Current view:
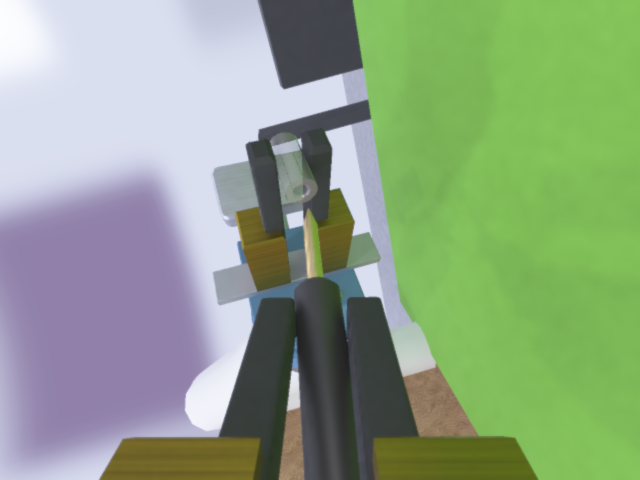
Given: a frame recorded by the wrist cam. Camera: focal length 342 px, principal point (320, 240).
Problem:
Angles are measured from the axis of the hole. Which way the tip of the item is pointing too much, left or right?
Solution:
It points too much to the right.

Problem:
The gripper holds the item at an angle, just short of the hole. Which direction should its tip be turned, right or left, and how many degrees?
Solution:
Left, 12 degrees

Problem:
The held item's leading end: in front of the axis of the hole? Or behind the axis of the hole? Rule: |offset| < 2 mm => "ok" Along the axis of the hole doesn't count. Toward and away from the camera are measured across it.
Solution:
ok
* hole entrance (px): (301, 191)
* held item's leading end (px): (308, 209)
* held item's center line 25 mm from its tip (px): (315, 275)
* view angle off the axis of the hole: 46 deg
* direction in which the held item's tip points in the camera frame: [-0.10, -0.80, 0.59]
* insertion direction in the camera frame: [-0.30, -0.76, 0.57]
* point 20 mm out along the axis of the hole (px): (318, 235)
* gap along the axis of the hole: 8.7 mm
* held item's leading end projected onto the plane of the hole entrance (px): (301, 191)
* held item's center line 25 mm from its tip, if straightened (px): (332, 272)
